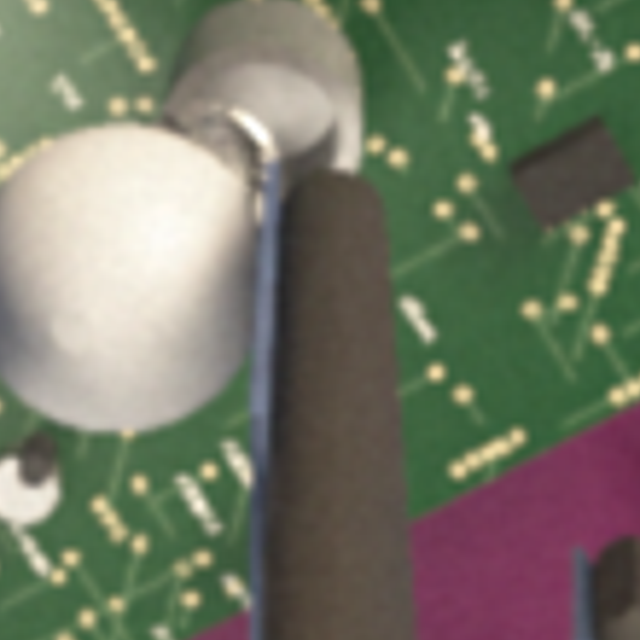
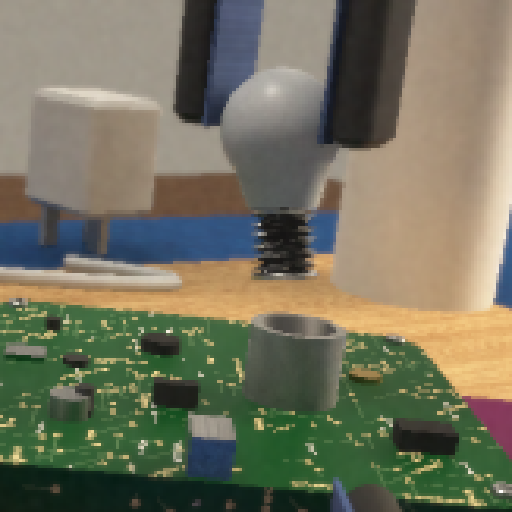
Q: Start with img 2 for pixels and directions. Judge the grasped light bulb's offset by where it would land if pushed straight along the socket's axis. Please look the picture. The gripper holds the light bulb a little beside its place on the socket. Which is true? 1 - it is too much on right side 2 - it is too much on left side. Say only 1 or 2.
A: 2
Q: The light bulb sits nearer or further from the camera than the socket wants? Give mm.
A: Further, 1.5 mm.
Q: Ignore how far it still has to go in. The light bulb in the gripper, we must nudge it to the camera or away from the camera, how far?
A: To the camera, 1.5 mm.
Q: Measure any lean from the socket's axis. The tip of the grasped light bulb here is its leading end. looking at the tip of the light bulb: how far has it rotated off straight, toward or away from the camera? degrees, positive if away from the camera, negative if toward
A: -8.5°
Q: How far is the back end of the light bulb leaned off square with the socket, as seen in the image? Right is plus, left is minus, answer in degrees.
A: -9.2°
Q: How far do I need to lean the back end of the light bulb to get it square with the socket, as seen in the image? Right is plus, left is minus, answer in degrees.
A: 9.2°
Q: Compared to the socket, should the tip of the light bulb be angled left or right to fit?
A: Left.
